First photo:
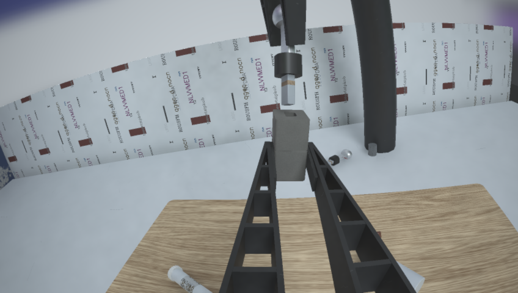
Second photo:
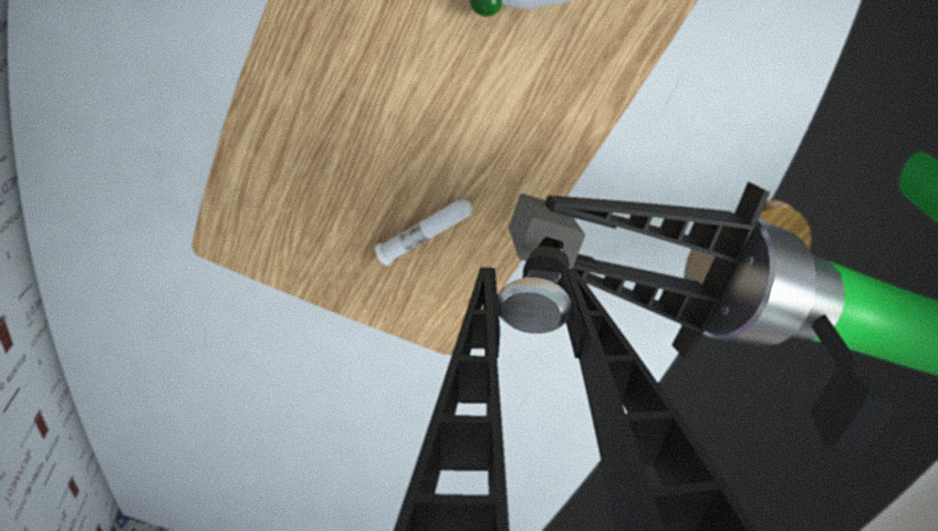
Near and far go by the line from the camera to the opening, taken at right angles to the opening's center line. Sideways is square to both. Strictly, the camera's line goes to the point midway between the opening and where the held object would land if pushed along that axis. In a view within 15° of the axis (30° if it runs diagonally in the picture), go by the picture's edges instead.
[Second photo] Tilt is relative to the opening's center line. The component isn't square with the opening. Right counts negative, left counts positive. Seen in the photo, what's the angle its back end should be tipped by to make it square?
-13°
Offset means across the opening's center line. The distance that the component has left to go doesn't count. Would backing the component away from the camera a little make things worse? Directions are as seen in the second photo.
Yes
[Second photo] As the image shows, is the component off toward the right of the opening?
No
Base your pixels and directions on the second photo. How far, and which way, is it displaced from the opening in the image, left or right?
1.1 mm left
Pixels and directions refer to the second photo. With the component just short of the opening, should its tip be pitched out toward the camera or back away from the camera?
Out toward the camera
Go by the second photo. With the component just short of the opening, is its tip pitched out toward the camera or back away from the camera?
Back away from the camera
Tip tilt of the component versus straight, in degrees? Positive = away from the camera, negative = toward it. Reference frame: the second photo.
+13°
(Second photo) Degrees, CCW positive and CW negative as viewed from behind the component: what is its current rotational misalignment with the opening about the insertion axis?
16°
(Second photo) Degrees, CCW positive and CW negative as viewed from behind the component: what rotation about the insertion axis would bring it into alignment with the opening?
-16°
